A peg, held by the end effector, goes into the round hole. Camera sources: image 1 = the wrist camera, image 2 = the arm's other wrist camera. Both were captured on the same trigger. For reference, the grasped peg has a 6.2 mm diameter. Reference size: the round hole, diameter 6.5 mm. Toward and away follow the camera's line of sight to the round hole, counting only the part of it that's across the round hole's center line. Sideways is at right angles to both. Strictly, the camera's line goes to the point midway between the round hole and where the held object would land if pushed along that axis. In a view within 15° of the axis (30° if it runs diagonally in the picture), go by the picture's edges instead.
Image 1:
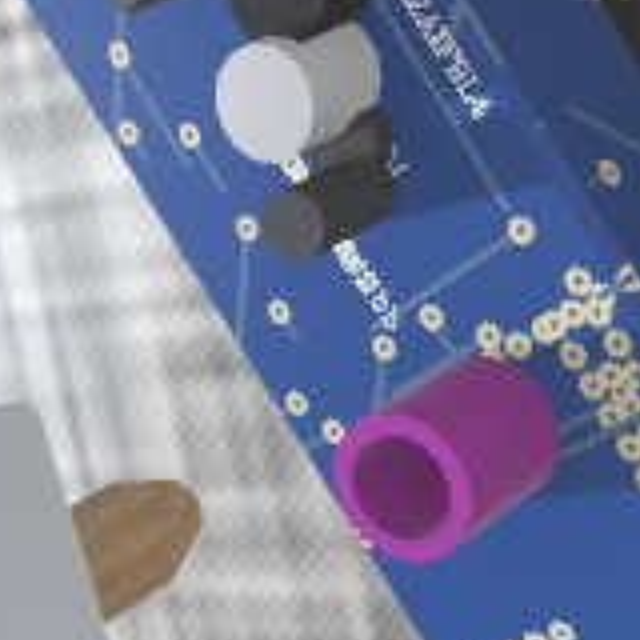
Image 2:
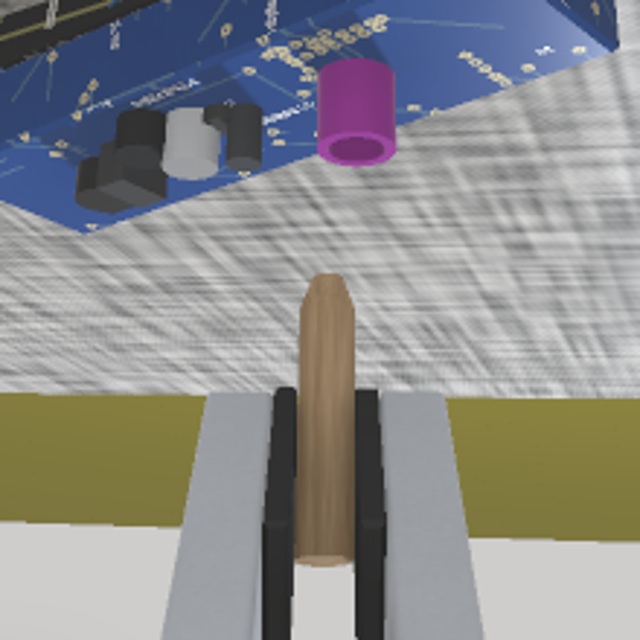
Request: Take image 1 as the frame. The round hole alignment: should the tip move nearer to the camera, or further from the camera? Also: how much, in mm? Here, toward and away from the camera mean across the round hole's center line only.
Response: nearer, 2 mm
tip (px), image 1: (177, 509)
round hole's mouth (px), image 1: (400, 488)
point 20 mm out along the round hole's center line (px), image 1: (182, 635)
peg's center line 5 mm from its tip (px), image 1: (118, 545)
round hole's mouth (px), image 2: (356, 149)
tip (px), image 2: (327, 278)
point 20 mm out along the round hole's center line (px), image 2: (356, 317)
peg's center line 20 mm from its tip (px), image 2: (325, 455)
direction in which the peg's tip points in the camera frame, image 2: [-0.01, -0.88, 0.47]
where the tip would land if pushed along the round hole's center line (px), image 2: (329, 169)
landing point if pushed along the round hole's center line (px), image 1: (323, 418)
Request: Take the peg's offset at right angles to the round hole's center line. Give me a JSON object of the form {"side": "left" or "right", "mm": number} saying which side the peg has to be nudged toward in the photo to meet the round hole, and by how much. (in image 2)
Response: {"side": "right", "mm": 3}
